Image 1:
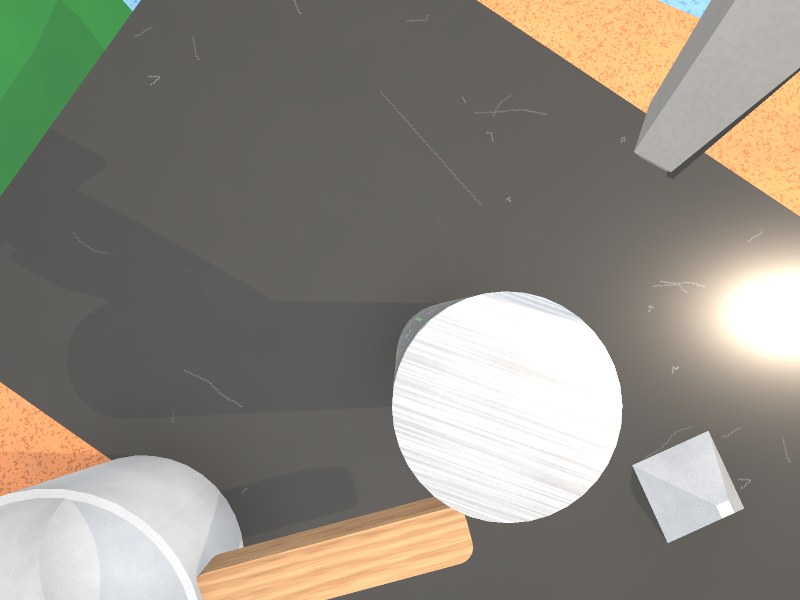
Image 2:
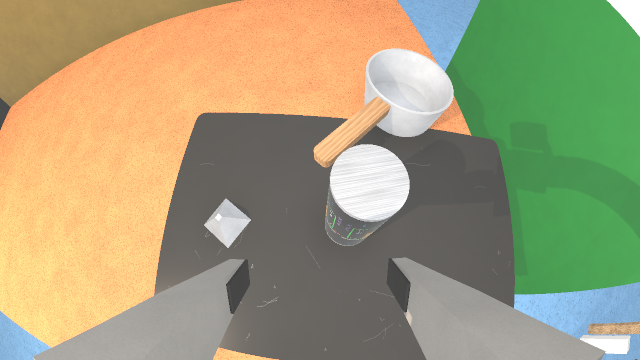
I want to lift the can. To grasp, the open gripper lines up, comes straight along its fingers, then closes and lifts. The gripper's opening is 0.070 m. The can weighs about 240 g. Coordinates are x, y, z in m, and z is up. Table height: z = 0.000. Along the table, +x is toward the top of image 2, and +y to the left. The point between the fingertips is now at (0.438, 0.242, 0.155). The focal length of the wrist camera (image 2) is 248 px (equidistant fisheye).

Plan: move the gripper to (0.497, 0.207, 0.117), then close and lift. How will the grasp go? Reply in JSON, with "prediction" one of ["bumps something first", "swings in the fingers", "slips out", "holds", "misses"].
{"prediction": "holds"}

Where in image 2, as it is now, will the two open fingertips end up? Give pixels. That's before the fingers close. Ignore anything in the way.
(318, 188) and (413, 187)

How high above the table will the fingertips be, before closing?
0.117 m

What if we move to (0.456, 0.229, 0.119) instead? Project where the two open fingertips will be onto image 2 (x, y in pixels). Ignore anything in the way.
(283, 246) and (390, 244)

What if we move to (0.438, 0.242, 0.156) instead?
(248, 271) and (388, 270)

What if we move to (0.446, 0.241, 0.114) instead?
(267, 261) and (372, 260)

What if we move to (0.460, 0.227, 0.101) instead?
(289, 243) and (385, 241)
